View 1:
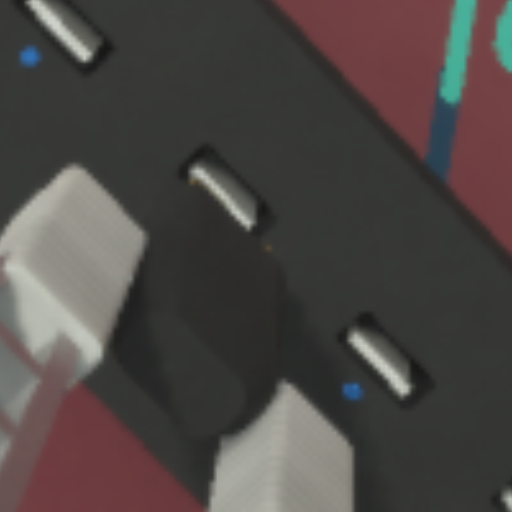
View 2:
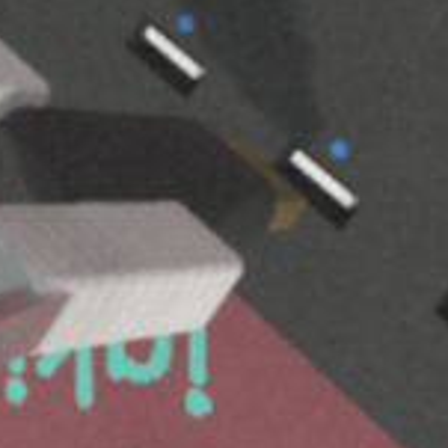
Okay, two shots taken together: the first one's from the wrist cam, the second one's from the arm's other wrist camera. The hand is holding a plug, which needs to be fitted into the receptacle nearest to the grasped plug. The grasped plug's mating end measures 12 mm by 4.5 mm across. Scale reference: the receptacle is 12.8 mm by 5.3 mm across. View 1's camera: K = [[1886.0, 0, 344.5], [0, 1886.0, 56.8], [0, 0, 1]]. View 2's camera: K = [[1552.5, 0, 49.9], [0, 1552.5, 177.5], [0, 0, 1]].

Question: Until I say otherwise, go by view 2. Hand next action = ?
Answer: It's lined up and straight, so slide it straight in.

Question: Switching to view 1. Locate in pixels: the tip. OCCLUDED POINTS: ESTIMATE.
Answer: (219,226)

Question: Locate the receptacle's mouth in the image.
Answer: (227,195)

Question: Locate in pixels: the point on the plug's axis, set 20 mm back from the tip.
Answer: (206,277)

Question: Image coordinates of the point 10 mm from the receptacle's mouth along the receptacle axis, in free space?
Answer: (221,217)

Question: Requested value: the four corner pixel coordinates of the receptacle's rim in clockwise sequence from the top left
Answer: (173,171), (206,142), (280,219), (248,249)

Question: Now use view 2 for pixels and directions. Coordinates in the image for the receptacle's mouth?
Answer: (315,183)

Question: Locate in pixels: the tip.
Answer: (262,183)

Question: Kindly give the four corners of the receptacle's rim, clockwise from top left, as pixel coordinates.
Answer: (290,136), (364,198), (340,232), (267,169)

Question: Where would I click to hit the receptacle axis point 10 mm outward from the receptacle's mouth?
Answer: (278,183)

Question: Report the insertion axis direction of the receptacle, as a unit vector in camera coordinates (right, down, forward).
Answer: [0.58, 0.00, 0.82]

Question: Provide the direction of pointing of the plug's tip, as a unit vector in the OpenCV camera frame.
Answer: [0.58, 0.00, 0.82]

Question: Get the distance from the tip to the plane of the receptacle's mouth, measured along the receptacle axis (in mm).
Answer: 14

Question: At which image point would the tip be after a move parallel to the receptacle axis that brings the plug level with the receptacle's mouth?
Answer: (315,183)

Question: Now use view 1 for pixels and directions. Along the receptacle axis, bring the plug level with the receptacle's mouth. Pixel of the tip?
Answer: (227,195)
